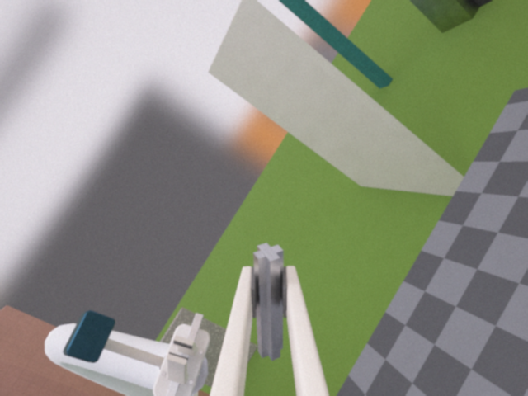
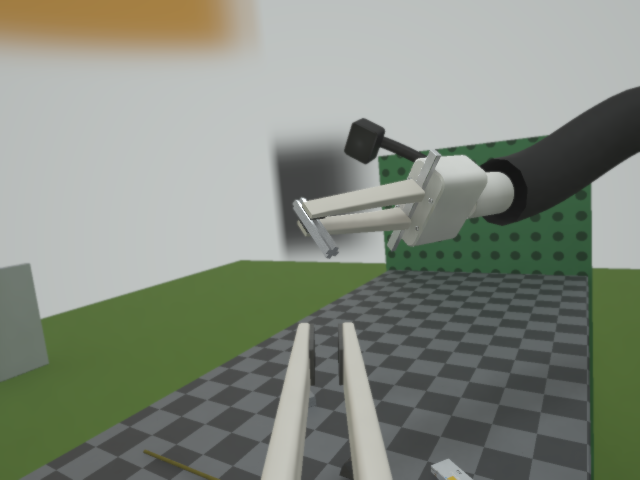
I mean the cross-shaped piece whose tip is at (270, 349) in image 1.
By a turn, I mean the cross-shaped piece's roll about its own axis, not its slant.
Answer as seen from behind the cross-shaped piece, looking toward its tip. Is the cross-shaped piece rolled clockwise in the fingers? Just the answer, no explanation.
No
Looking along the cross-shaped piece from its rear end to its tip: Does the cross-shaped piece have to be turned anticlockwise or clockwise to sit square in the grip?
Clockwise
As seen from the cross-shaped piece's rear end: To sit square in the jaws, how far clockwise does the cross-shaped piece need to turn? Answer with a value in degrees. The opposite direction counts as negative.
+28
